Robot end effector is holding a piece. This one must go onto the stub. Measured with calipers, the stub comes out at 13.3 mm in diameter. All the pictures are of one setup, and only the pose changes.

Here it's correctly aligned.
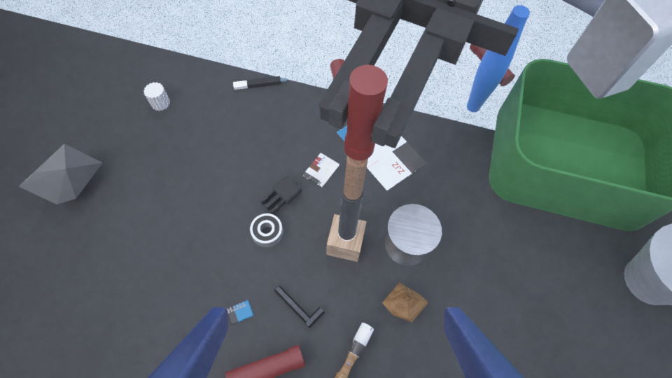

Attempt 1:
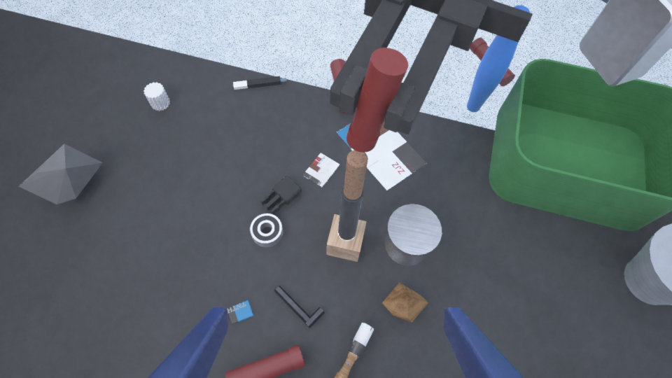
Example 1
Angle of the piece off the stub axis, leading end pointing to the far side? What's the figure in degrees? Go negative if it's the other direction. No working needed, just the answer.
-6

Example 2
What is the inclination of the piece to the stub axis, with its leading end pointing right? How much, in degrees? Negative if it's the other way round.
-7

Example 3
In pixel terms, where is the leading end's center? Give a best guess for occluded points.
[361, 140]

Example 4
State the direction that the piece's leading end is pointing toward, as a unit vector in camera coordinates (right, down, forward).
[-0.17, 0.51, 0.84]

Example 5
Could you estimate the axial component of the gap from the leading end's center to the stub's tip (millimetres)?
18

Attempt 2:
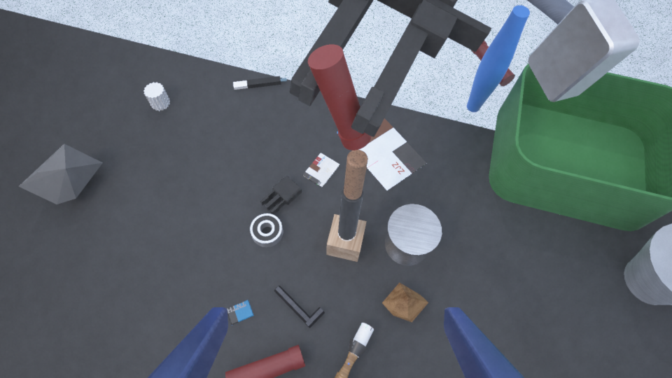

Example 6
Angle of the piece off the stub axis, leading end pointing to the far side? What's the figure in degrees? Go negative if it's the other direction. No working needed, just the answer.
-8

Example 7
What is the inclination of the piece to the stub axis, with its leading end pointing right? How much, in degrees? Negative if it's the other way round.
19

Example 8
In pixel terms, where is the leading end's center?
[356, 139]

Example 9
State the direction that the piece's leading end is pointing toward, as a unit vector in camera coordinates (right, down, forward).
[0.28, 0.57, 0.77]

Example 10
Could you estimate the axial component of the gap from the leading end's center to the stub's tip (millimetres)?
14

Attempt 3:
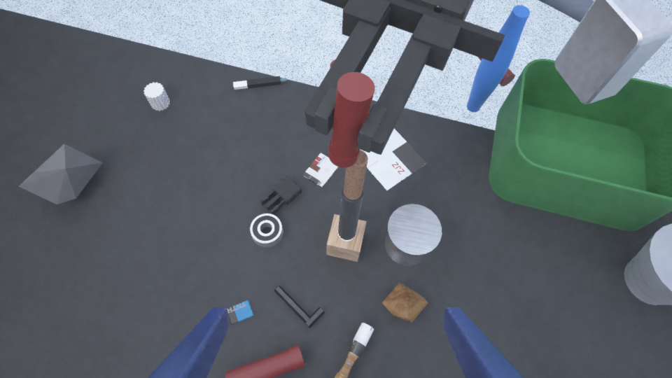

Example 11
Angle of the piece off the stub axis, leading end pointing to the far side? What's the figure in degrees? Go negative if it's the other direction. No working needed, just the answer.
-2

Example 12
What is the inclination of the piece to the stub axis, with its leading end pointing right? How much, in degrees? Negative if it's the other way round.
-3

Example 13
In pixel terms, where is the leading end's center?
[343, 155]

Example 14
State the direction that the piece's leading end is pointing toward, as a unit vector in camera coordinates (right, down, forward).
[-0.09, 0.46, 0.88]

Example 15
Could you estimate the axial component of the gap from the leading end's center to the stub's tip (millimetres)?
9

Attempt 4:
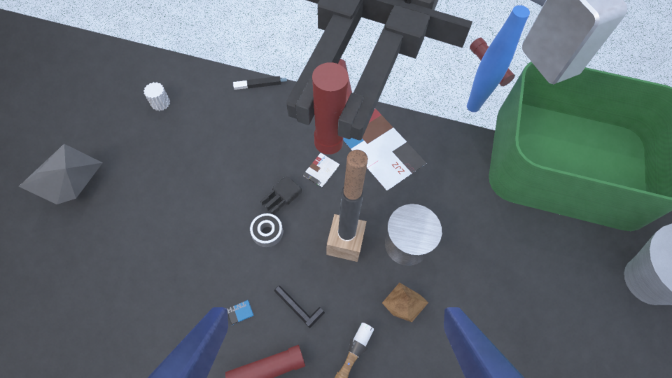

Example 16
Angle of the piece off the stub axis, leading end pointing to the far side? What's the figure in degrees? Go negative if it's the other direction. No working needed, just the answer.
0

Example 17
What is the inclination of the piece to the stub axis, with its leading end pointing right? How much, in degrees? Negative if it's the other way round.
0

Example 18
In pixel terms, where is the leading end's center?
[328, 142]

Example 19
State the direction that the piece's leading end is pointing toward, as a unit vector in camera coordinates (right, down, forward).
[-0.03, 0.44, 0.90]

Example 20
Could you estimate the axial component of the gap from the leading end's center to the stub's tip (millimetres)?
2

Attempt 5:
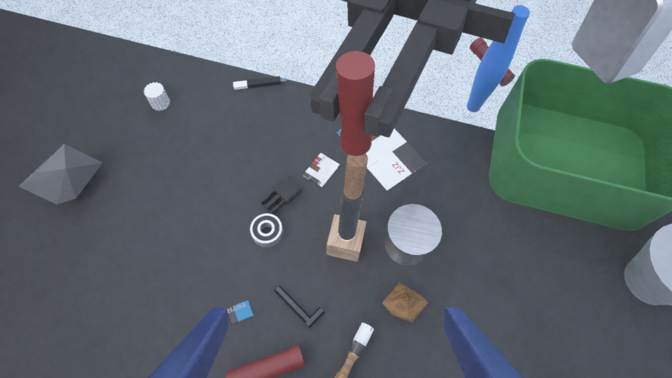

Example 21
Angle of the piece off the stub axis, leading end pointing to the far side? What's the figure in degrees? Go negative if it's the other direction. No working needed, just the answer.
-3

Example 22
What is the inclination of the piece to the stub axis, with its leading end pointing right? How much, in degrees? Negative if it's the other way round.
5

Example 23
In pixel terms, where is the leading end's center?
[356, 143]

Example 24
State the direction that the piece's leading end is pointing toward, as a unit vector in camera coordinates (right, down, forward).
[0.05, 0.50, 0.87]

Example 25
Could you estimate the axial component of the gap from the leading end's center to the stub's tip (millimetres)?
19
